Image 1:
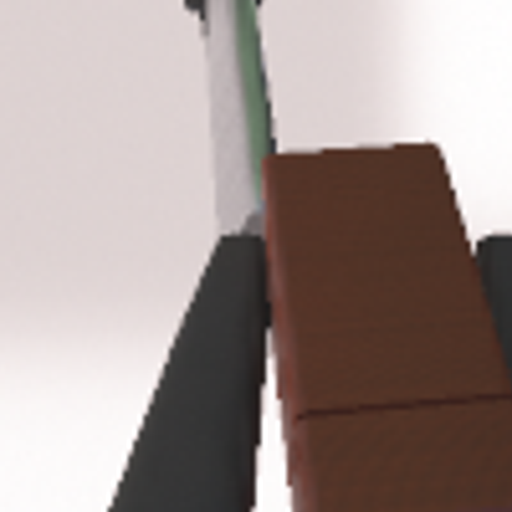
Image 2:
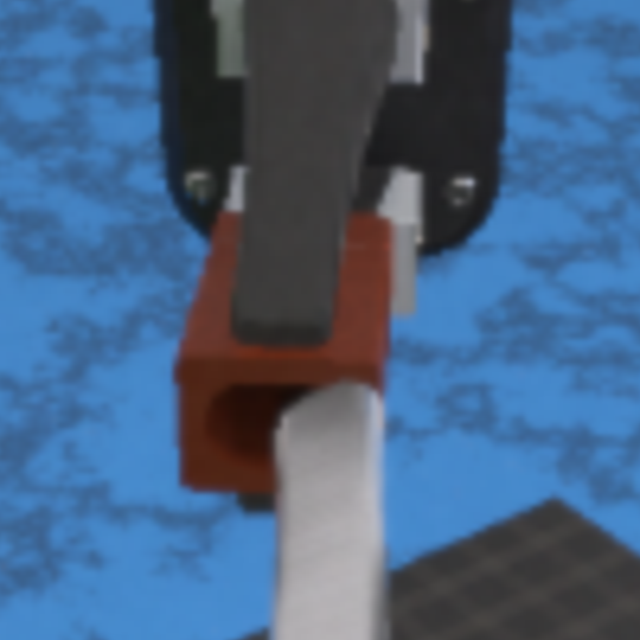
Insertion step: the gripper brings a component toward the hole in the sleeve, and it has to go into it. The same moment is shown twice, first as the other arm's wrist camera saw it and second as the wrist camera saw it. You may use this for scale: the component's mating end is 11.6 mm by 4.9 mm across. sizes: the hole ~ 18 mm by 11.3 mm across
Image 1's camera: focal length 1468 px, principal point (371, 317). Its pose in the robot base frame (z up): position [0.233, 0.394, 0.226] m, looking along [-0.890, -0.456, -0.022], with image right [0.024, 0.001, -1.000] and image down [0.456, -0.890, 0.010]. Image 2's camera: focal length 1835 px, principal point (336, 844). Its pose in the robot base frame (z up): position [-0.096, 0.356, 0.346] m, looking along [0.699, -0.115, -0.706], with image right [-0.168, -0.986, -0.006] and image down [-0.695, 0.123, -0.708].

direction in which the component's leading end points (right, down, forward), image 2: [0.00, -0.63, 0.77]
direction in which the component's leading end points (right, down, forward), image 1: [0.12, 0.59, -0.80]

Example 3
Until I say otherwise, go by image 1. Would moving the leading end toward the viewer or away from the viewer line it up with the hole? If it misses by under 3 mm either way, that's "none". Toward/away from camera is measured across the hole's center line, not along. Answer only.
toward
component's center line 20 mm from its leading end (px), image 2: (329, 486)

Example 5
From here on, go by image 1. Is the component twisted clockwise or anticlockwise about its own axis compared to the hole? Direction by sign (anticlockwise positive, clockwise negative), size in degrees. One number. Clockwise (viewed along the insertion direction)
24

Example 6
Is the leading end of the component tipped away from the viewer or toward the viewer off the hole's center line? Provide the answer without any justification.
toward

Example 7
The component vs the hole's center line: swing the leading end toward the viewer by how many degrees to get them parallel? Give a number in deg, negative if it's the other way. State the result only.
-3
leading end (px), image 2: (329, 400)
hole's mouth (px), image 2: (277, 427)
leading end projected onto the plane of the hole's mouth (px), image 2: (336, 352)
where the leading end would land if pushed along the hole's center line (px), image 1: (260, 309)
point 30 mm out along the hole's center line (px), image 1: (322, 94)
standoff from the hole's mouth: 13 mm
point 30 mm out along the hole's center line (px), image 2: (254, 551)
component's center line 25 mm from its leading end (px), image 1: (241, 126)
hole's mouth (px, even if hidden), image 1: (353, 248)
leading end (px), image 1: (251, 236)

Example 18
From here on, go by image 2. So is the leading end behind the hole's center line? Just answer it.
no

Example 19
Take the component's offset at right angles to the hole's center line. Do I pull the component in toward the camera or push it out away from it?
Push it out away from the camera, 11 mm.

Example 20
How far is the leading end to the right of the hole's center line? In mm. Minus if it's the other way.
5

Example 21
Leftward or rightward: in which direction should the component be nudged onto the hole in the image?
Leftward
